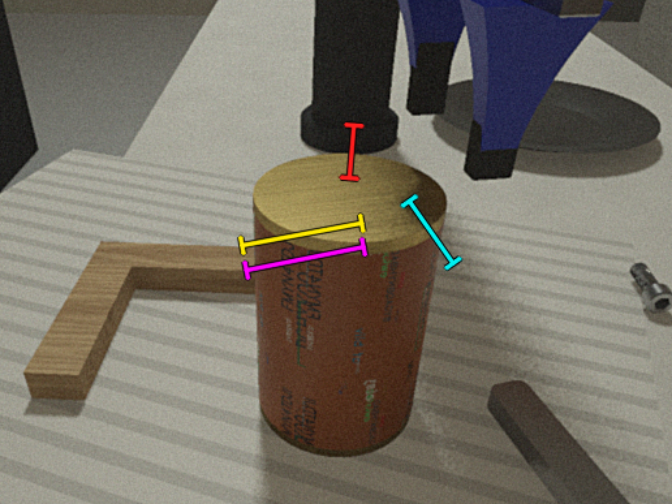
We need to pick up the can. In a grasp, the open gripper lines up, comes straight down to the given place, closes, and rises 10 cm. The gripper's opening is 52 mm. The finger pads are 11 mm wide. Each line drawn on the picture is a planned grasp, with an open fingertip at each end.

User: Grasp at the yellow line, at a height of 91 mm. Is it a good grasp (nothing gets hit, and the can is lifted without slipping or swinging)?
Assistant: No.
